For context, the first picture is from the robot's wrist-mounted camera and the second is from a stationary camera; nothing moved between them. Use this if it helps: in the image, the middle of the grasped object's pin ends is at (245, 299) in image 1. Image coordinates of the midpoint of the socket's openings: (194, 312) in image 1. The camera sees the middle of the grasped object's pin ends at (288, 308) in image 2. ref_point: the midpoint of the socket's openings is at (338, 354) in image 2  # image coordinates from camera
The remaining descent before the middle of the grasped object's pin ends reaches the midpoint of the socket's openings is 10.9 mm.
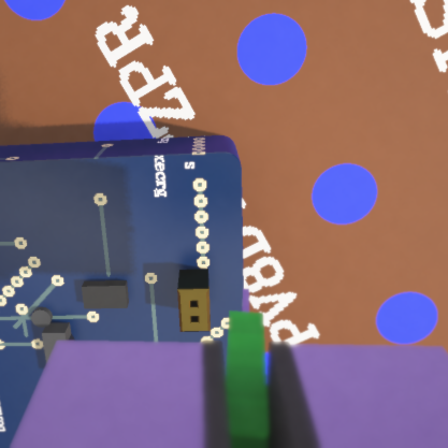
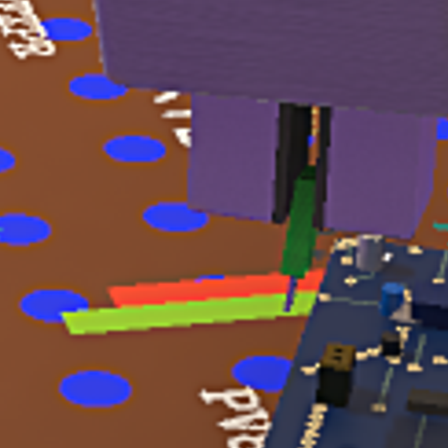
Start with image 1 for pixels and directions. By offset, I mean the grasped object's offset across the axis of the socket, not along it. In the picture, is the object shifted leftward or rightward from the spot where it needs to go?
It's shifted rightward.
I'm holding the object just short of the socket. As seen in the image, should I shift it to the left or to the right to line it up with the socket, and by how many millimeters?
To the left, 6.8 mm
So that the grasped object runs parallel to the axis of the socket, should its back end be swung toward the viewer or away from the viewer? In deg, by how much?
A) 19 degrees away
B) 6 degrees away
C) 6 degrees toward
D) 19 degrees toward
C
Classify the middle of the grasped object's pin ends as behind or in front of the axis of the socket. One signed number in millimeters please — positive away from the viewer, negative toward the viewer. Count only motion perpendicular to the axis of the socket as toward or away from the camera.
-8.2
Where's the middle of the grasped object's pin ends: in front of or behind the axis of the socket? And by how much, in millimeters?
In front, 8.2 mm
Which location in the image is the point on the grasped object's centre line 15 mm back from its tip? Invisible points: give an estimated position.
(244, 400)
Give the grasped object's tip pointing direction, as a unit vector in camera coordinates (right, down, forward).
[0.14, -0.40, 0.90]
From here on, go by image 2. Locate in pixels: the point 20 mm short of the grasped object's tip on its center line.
(312, 179)
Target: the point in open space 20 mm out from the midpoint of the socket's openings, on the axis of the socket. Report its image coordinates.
(348, 233)
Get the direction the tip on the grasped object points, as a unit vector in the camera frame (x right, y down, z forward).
[-0.15, 0.91, 0.38]
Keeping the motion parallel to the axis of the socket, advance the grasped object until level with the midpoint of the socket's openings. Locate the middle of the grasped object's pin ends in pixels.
(283, 374)
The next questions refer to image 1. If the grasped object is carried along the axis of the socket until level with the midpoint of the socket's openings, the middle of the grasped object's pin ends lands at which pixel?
(239, 260)
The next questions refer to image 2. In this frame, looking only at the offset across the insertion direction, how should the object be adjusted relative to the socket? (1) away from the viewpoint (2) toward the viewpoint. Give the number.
1
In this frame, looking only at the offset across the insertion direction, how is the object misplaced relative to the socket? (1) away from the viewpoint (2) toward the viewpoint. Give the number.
2
